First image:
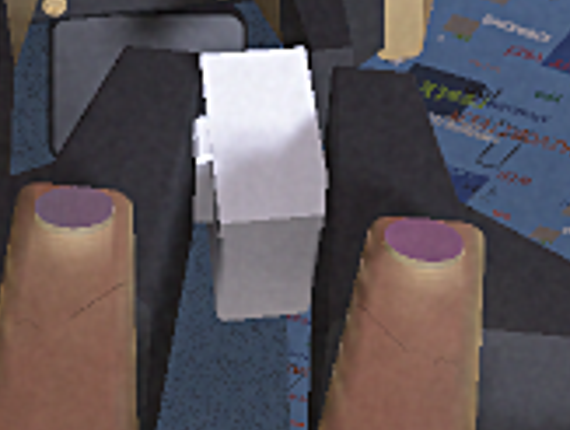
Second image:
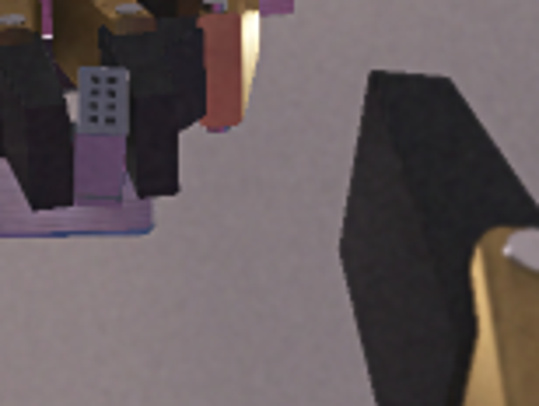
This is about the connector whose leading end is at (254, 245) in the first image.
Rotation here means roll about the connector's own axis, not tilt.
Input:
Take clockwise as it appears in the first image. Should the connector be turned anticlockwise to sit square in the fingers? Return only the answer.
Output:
No
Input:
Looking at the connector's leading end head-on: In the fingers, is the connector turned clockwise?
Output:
Yes
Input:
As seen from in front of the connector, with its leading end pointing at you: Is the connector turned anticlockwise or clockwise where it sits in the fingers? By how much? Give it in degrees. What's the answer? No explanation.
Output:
Clockwise, 11.8°
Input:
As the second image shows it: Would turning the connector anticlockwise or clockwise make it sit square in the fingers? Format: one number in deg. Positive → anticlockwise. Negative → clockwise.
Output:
11.8
